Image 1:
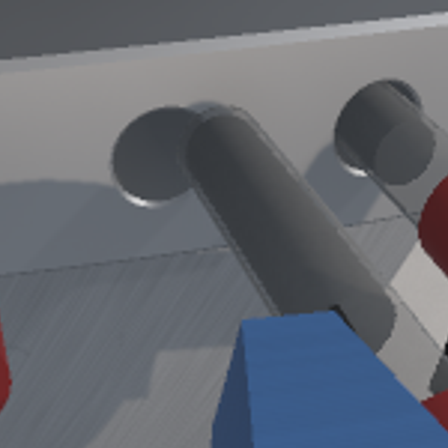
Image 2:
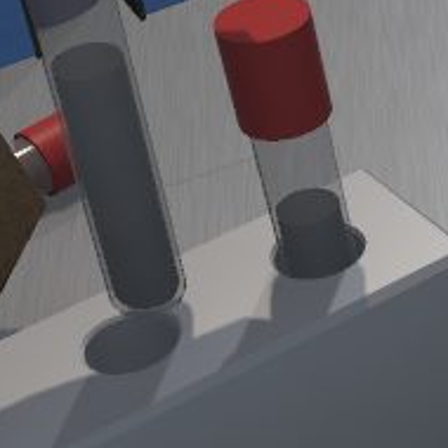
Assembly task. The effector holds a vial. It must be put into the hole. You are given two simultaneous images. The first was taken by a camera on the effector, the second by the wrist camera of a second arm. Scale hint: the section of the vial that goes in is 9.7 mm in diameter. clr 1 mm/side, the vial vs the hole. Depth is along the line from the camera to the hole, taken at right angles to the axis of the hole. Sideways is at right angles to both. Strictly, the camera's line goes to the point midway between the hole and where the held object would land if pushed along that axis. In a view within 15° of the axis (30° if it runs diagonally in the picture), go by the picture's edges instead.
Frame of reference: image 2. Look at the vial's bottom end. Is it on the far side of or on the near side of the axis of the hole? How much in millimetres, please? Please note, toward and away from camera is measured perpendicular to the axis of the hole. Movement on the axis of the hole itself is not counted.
far side, 4 mm
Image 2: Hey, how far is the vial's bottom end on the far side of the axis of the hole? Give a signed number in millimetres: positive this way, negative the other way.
4
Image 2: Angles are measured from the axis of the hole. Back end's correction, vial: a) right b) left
b
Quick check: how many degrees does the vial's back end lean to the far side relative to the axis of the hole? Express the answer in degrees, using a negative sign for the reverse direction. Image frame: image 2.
-1
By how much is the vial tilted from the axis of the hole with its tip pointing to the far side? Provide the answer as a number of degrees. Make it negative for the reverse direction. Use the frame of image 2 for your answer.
1
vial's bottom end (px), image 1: [215, 142]
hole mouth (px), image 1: [164, 158]
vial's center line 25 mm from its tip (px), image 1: [312, 276]
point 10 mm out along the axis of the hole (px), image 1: [190, 202]
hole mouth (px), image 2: [129, 342]
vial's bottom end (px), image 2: [149, 295]
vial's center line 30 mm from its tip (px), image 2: [93, 85]
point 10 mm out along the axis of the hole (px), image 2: [107, 276]
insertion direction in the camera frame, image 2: [0.12, 0.73, 0.67]
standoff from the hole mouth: 3 mm
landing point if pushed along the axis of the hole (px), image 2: [155, 314]
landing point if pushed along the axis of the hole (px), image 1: [207, 130]
